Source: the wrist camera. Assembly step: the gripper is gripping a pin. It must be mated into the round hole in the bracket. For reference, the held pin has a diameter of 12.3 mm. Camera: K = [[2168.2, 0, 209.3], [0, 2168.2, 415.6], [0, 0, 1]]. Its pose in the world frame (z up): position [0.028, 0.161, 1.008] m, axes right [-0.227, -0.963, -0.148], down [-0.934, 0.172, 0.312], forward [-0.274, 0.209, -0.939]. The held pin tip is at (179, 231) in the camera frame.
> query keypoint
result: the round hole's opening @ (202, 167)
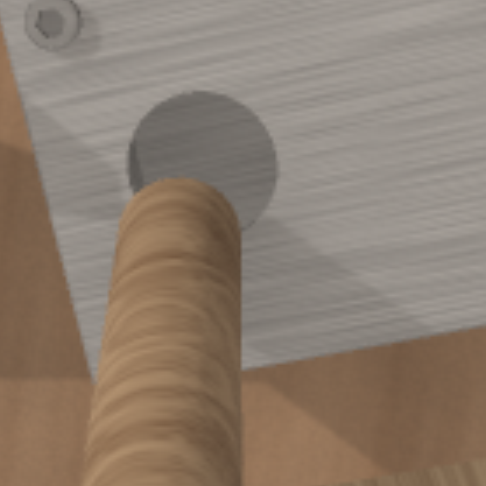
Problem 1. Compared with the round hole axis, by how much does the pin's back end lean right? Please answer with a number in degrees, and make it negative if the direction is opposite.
+7.9
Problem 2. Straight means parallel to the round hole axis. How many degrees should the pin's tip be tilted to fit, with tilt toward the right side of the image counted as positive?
7.9°
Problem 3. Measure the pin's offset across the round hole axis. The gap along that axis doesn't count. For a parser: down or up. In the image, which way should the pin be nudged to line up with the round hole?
up
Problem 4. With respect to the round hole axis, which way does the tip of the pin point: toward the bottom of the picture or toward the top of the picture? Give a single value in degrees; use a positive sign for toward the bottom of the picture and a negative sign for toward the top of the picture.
-5.9
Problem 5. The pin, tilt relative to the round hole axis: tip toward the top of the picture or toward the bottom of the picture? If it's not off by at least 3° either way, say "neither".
Up
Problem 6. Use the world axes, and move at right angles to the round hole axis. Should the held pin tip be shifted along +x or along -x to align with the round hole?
+x
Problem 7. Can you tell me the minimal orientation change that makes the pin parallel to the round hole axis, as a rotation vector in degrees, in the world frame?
[-6, 8, 0]
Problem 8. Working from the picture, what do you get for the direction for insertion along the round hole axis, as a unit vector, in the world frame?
[0.00, 0.00, -1.00]
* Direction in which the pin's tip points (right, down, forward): [0.01, -0.41, 0.91]
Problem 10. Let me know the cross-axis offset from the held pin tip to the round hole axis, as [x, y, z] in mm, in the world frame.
[5.5, -3.3, 0.0]
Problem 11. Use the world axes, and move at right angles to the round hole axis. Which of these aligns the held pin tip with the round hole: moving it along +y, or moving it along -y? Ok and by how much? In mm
-y, 3.3 mm
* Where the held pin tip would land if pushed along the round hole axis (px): (183, 226)
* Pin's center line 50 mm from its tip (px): (164, 442)
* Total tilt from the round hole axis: 9.8°
